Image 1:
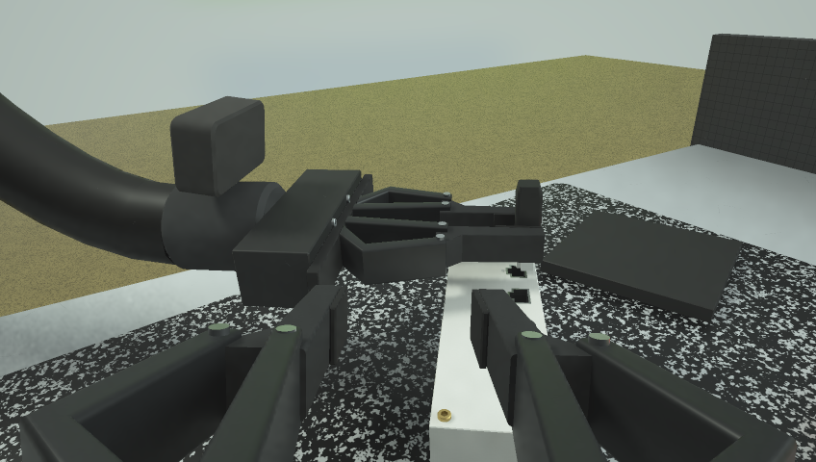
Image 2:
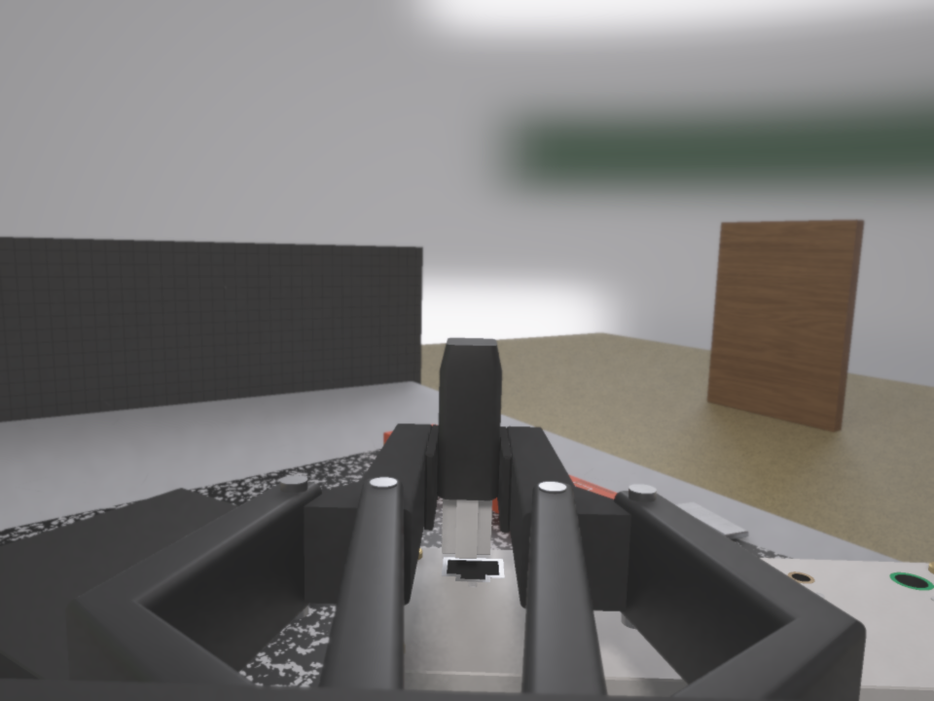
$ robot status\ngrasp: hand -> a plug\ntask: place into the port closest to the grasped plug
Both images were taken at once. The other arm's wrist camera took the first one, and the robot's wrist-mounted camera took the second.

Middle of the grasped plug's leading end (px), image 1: (526, 266)
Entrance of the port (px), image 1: (518, 271)
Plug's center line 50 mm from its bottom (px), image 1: (529, 184)
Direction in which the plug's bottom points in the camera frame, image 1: [0.07, 0.90, 0.43]
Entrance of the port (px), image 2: (473, 567)
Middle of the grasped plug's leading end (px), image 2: (466, 548)
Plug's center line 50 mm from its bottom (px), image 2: (471, 345)
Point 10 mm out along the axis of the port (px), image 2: (474, 527)
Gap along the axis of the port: 3 mm
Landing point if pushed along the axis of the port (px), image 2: (465, 558)
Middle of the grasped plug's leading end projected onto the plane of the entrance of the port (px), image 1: (525, 270)
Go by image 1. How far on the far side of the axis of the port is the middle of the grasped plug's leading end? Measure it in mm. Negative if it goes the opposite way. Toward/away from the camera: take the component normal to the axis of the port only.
2
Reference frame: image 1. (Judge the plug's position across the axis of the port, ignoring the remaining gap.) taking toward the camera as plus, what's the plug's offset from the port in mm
-2 mm
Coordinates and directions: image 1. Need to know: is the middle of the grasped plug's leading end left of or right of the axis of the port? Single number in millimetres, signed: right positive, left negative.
4
